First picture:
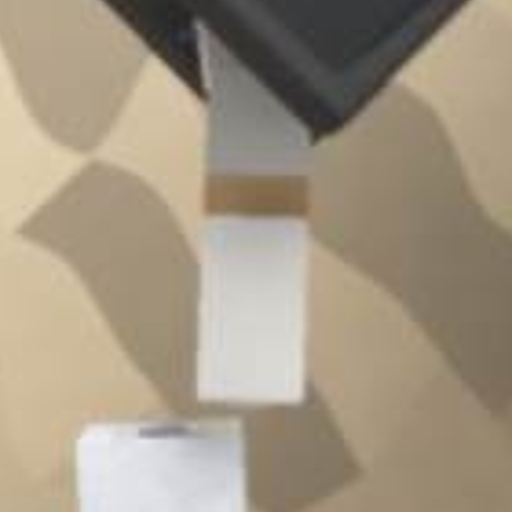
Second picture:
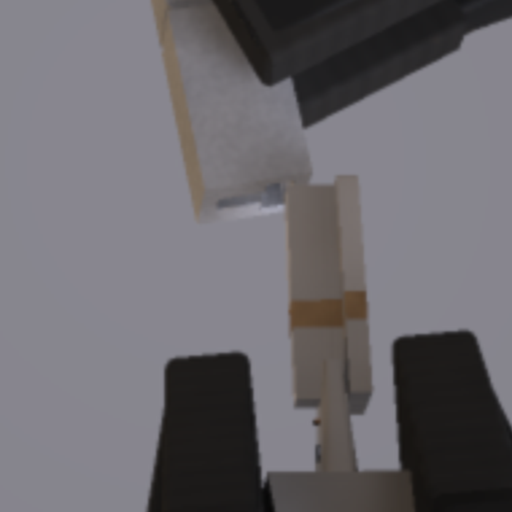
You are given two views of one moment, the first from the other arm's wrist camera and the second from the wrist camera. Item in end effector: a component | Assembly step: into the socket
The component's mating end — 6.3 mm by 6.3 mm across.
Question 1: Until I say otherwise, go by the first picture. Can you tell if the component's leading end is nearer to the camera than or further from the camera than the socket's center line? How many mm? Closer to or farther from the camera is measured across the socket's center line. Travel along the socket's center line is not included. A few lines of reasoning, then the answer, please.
The first picture: tip at [248, 404], socket at [161, 431]
The second picture: tip at [319, 189], socket at [253, 199]
Let g be the gap along the axis, d the offset away from the first picture's camera, and s the offset to the right in the first picture
s ≈ 5.5 mm
In the first picture it looks 1.3 mm out along the axis: 0.99 g + 0.12 d = 1.3
In the second picture it looks 6.0 mm across the axis (right is positive): -0.99 d + 0.14 s = 6.0
Solving: g = 2.0 mm, d = -5.3 mm
=> Nearer, 5.3 mm
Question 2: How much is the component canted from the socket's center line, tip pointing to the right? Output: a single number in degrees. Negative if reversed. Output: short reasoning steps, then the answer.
Tip at [248, 404]
10 mm back along its center line: [253, 241]
If it were straight, that would be at [239, 240]
The difference has a component of 14.9 px to the right
At about 16.44 px/mm, that's 14.9 / 16.44 = 0.9 mm
Its tail end leans asin(0.9 / 10) = 5° that way, so its tip points to the left
=> -5
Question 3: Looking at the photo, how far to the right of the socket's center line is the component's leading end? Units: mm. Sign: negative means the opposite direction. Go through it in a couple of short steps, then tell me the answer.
Tip at [248, 404], socket at [161, 431]
Gap along the axis ≈ 2.0 mm
Pushed straight in, it lands at [250, 436]
Its miss has a component of 88.3 px to the right
Scale that way ≈ 16.09 px/mm
Offset = 88.3 / 16.09 = 5.5 mm
=> 5.5
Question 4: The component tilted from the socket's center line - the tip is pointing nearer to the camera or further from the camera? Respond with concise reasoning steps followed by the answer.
If it were straight, the component would be seen about 83° from end-on
It's seen about 94° from end-on
Its tail end leans 94 - 83 = 11° further from the camera, so its tip points nearer to the camera
=> Nearer
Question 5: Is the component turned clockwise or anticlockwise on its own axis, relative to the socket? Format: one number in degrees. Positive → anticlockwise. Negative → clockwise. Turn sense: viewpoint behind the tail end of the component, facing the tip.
2
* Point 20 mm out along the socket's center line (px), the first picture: [142, 114]
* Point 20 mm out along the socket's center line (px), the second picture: [298, 407]
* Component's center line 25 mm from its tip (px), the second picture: [334, 460]
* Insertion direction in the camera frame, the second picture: [-0.19, -0.92, 0.34]
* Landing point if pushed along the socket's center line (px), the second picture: [314, 169]
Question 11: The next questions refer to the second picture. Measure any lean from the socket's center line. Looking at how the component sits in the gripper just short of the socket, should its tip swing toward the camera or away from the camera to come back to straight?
Its tip should swing 7° toward the camera.
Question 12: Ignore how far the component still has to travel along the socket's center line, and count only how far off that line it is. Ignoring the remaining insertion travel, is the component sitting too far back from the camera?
No.
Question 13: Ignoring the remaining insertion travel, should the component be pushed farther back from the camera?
Yes.
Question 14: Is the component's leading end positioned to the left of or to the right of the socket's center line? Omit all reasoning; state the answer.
Right
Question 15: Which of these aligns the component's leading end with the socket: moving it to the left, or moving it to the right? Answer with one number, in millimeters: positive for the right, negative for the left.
-6.1
